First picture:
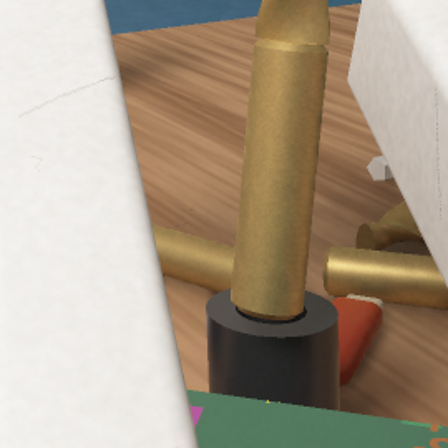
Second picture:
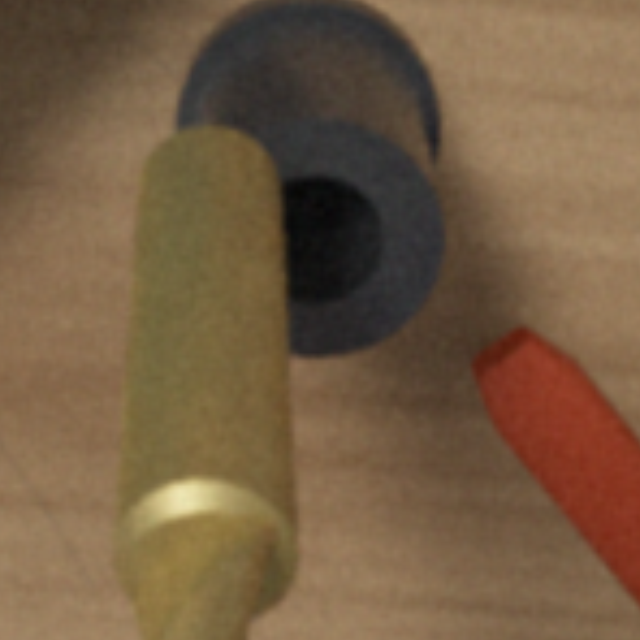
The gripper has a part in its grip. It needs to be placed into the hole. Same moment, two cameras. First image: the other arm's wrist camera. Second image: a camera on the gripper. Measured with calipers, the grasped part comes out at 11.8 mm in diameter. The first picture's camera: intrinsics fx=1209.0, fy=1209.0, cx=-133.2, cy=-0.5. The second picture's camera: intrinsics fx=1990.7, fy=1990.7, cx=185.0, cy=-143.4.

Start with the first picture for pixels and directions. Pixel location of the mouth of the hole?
[270, 309]
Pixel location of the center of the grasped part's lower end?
[265, 310]
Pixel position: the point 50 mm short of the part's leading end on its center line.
[293, 17]
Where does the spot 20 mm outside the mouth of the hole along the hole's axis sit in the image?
[268, 202]
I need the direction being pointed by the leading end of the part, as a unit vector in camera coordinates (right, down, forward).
[-0.06, 0.99, 0.09]
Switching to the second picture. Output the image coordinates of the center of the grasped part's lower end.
[208, 180]
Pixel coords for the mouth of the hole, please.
[314, 239]
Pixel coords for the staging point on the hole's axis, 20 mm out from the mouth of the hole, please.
[321, 347]
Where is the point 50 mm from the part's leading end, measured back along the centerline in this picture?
[205, 617]
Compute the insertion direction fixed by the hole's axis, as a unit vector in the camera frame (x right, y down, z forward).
[0.04, -0.23, 0.97]
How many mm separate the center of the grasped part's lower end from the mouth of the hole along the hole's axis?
4.9 mm
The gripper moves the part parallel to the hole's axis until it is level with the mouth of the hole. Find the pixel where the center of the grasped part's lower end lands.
[210, 158]
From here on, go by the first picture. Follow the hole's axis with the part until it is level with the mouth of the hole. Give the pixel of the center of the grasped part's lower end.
[266, 337]
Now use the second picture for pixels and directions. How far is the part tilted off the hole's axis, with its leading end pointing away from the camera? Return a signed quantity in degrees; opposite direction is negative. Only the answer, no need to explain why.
-9
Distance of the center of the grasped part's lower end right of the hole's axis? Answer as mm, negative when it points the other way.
-9.0
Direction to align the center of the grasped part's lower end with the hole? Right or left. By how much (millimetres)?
right, 9.0 mm
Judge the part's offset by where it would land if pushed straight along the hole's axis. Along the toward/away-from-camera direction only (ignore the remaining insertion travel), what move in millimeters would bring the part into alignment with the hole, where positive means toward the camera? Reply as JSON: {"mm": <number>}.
{"mm": -7.4}
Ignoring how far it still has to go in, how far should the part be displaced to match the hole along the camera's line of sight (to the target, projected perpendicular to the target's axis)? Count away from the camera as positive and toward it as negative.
+7.4 mm
